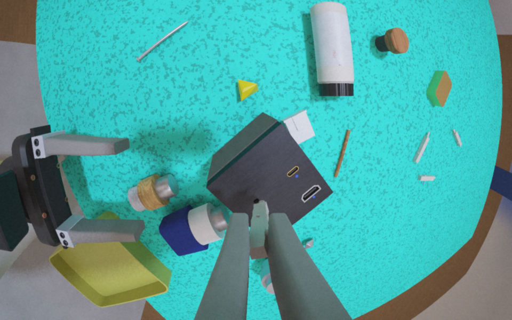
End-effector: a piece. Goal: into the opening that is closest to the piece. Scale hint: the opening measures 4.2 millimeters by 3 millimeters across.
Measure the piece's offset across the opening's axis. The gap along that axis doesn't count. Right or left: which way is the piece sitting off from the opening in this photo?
right

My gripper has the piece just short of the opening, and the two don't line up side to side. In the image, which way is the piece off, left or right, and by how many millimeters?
Right, 3.3 mm

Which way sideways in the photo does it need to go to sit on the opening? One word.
left

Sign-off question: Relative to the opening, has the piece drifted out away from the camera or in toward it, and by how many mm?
In toward the camera, 5.2 mm

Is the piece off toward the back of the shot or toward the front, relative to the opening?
Toward the front

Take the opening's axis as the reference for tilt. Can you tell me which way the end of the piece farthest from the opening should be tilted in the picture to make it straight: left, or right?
Right

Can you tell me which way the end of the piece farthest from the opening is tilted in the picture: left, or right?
Left

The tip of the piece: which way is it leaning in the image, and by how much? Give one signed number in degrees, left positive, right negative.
-9°

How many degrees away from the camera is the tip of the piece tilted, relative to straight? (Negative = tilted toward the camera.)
8°

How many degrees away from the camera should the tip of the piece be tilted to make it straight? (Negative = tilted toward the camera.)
-8°
